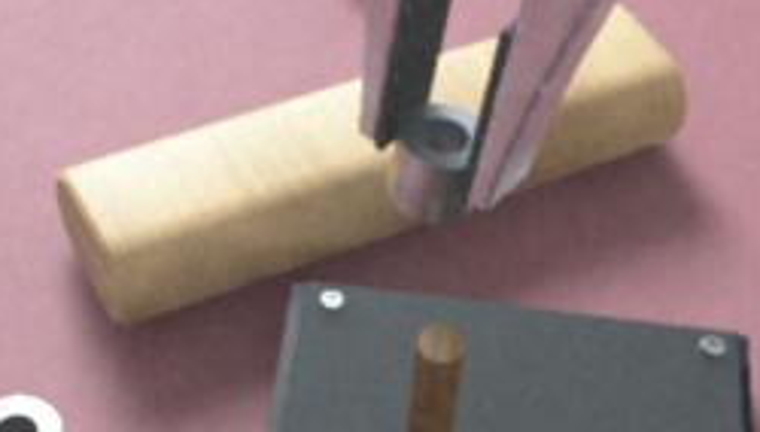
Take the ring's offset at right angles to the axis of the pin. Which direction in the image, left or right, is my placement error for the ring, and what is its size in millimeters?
Left, 4.9 mm

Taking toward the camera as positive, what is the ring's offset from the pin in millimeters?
-33.7 mm

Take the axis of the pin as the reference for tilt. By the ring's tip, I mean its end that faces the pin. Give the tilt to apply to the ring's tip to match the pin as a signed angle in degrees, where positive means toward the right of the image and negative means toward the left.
+5°

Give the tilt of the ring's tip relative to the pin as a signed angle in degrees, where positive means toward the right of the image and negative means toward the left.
-5°
